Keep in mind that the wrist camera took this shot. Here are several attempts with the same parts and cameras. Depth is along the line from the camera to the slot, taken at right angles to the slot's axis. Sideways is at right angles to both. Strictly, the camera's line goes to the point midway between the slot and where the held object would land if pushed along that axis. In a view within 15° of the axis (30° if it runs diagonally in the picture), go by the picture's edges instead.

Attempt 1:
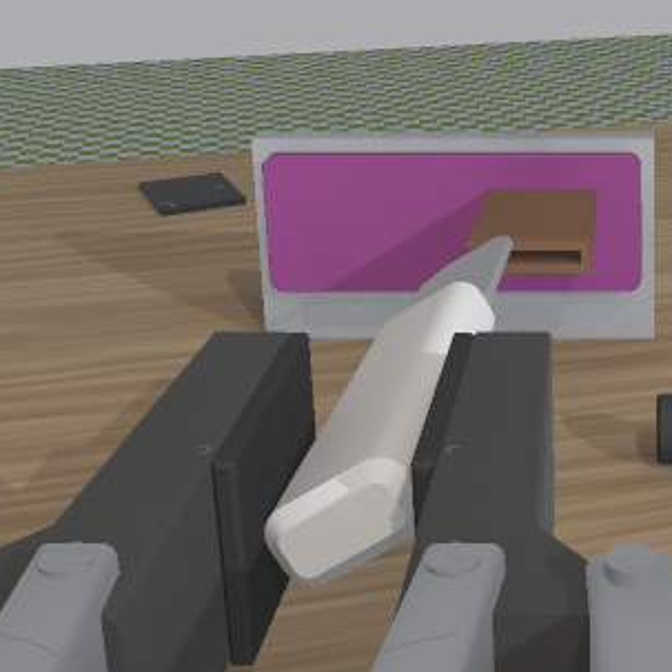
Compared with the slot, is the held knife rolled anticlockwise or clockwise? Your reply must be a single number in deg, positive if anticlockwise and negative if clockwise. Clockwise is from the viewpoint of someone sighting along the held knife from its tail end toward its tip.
31
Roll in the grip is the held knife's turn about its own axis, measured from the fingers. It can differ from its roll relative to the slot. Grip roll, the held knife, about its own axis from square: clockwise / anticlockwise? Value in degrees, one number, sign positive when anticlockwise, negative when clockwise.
31
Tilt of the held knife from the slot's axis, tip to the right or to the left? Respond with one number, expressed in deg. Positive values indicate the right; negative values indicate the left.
1
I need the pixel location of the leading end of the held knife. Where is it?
(472, 253)

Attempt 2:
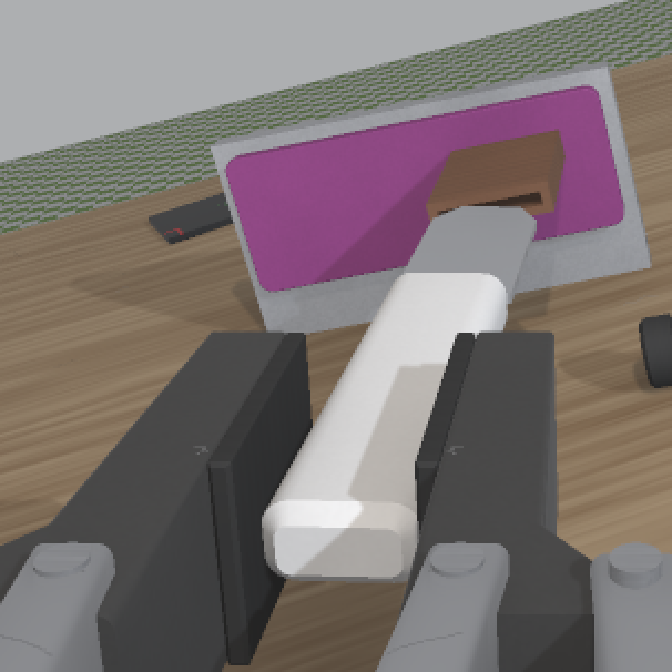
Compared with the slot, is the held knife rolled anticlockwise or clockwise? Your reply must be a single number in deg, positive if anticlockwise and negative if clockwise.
-12
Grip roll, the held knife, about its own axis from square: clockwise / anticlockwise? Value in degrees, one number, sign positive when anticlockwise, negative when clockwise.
0
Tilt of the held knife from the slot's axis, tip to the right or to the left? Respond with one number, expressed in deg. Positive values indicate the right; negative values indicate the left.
2
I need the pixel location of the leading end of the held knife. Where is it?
(491, 208)

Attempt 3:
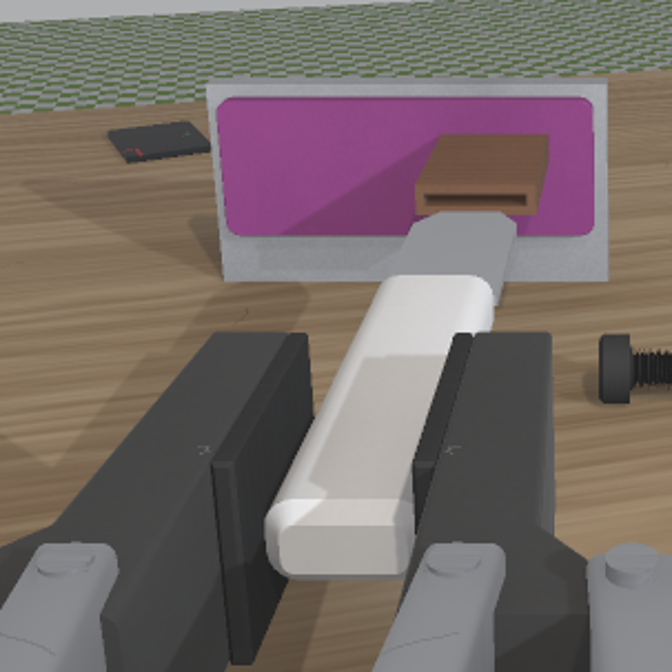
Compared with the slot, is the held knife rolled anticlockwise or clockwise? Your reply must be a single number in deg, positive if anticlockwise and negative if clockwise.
0
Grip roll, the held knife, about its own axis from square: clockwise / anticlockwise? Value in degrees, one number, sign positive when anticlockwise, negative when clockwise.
0
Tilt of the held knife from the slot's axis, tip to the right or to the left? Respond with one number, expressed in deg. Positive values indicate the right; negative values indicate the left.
0
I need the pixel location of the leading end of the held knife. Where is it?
(470, 213)

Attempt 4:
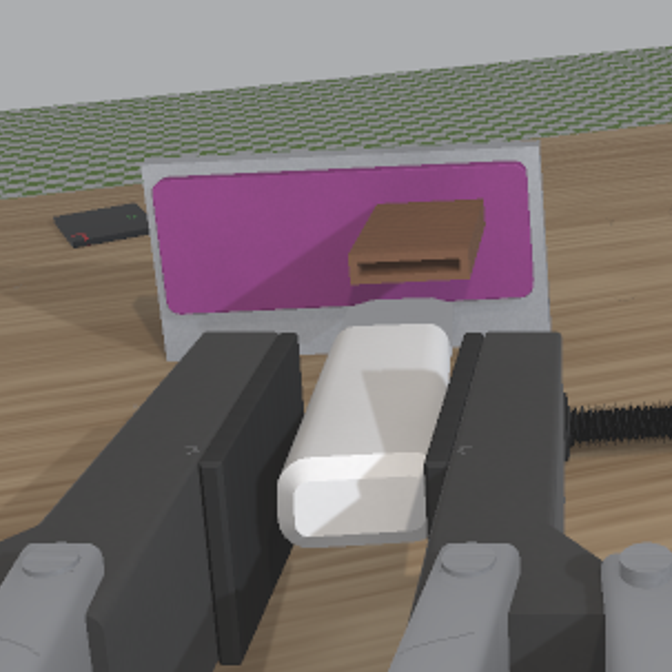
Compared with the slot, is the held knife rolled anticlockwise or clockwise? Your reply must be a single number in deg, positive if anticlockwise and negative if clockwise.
-2
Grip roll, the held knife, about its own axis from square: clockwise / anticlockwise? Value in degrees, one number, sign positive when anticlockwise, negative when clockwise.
1
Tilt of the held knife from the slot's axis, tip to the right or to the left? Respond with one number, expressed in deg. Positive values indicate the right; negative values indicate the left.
-2
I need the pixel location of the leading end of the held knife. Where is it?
(402, 301)

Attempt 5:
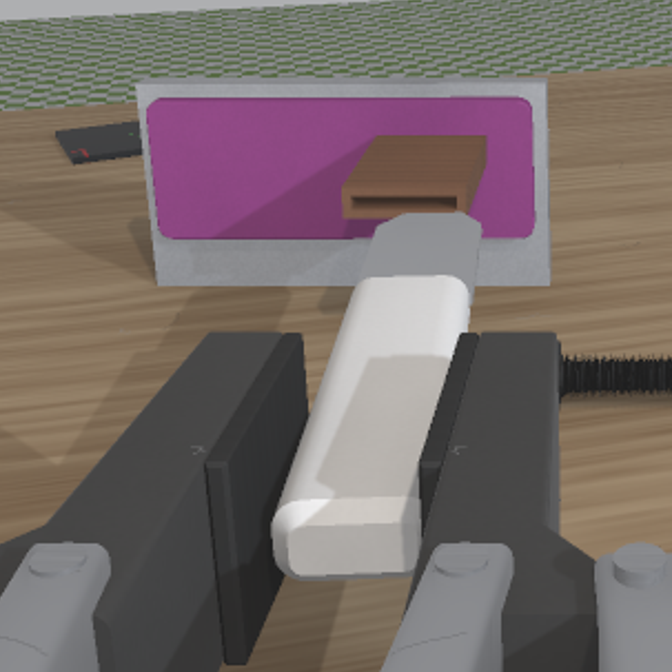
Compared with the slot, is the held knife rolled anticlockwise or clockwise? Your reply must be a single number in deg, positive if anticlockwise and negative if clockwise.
0
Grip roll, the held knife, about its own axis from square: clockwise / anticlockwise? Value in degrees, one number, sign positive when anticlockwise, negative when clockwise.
0
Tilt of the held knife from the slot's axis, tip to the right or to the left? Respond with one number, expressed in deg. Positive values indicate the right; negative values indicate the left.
-3
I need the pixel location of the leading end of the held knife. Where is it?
(433, 214)

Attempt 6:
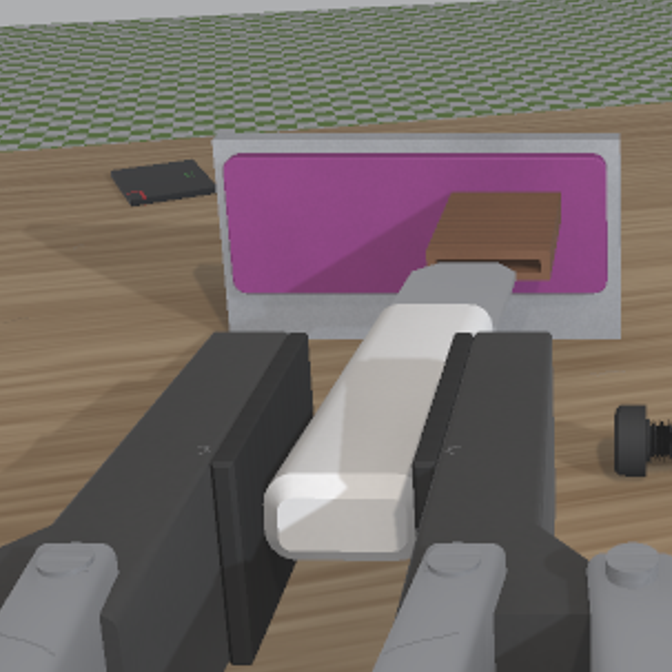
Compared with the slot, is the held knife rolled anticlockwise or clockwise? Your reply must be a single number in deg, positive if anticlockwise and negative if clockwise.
0
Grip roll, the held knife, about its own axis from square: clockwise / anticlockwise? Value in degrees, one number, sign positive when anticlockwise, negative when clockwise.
0
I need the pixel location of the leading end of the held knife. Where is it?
(469, 264)

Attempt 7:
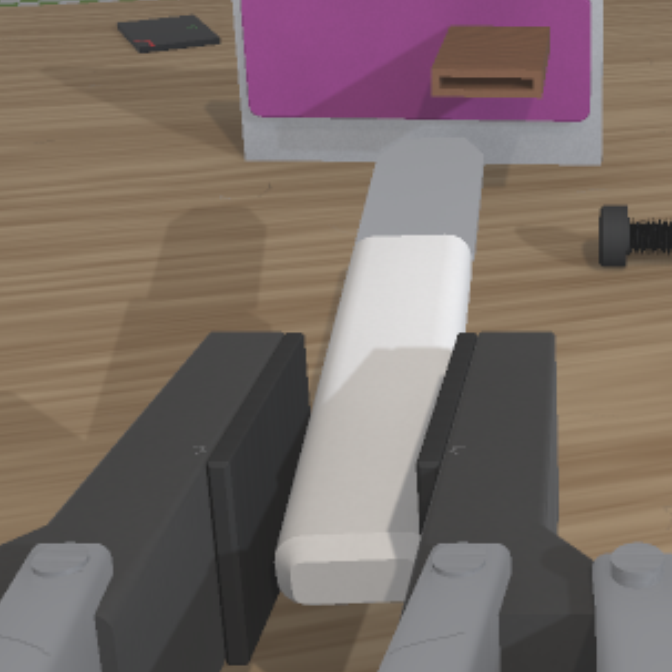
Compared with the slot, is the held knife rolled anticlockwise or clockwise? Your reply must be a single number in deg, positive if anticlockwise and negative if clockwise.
1
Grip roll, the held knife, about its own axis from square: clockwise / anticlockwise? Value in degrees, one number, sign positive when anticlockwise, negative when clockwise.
0
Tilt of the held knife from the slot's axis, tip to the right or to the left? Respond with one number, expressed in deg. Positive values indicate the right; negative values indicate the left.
-4
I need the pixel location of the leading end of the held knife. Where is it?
(434, 139)
